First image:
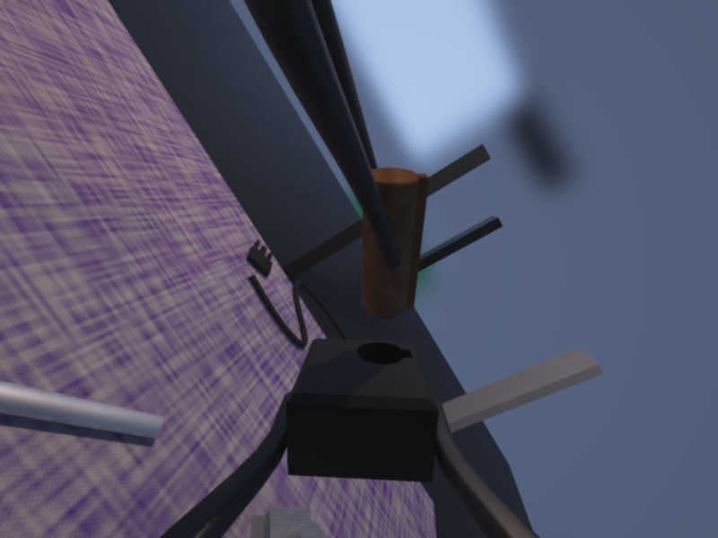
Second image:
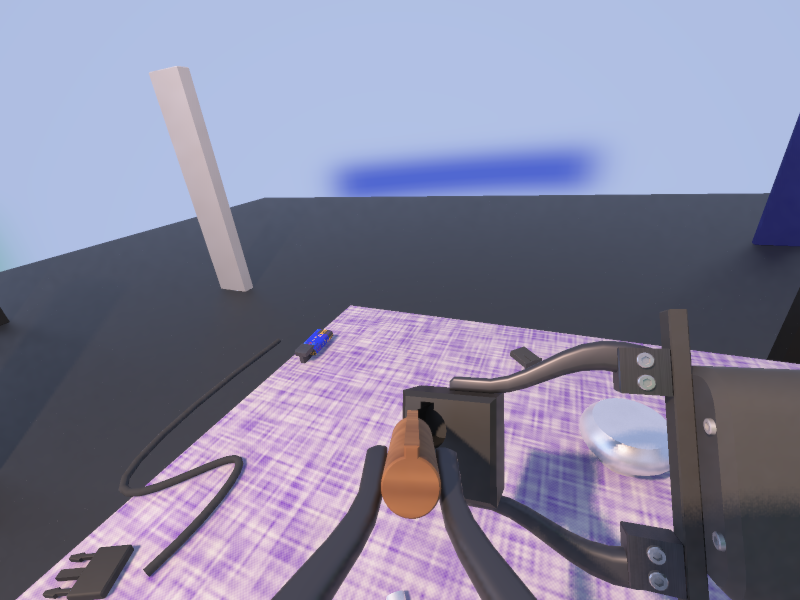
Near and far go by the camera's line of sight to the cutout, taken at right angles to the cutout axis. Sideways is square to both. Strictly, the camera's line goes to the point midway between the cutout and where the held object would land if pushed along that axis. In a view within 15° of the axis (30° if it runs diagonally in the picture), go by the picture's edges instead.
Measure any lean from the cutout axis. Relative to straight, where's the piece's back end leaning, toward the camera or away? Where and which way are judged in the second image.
It's leaning toward the camera.
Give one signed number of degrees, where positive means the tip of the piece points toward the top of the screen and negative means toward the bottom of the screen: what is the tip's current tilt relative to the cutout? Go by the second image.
13
